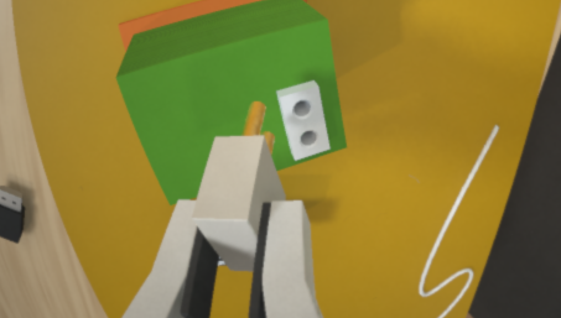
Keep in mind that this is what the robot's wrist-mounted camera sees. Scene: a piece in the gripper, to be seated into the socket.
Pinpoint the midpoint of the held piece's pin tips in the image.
(262, 122)
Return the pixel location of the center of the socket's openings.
(306, 124)
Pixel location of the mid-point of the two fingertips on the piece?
(243, 213)
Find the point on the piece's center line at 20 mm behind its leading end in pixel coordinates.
(250, 176)
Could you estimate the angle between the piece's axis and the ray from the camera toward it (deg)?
46
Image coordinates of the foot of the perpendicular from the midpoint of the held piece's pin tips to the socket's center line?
(316, 141)
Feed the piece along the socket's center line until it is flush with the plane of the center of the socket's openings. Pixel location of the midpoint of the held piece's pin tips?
(256, 105)
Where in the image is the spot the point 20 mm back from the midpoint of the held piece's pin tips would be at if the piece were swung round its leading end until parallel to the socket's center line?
(277, 158)
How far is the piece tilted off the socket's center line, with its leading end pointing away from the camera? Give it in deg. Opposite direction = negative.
-8
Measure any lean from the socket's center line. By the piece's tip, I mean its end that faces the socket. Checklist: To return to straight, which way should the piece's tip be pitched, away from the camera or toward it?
The tip should be pitched 8° away from the camera.
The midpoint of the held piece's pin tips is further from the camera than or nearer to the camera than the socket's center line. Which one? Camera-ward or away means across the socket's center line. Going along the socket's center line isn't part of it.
nearer
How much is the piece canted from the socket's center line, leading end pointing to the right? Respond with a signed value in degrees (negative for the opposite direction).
26
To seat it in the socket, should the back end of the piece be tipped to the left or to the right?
right
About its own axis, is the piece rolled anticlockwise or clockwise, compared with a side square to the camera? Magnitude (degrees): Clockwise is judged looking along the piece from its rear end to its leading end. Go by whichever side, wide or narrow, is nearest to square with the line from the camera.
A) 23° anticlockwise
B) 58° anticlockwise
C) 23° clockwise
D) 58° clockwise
A
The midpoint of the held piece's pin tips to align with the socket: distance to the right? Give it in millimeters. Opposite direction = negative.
12.0
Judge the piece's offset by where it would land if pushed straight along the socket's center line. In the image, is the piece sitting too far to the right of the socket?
No
